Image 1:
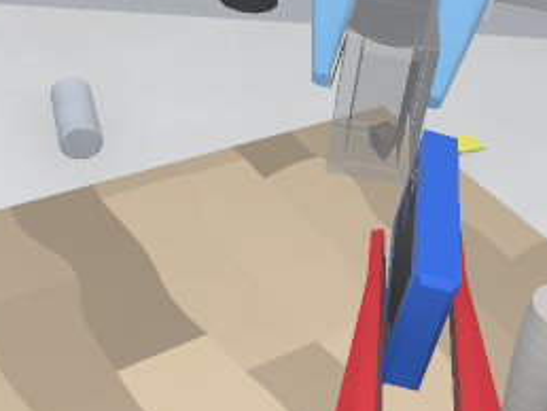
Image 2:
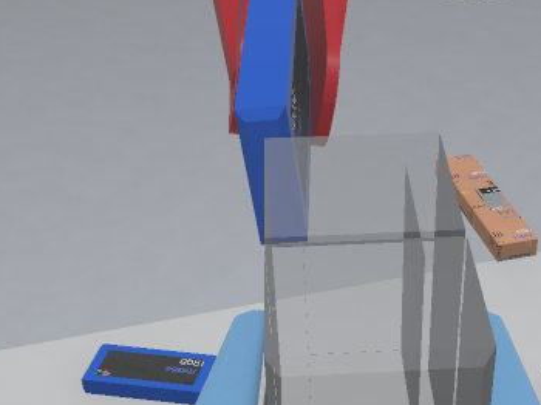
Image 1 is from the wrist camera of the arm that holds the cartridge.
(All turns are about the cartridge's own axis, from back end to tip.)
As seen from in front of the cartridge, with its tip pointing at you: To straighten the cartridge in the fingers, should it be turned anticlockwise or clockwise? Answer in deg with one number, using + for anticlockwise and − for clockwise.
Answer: -17

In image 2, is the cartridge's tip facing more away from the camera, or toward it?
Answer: Toward
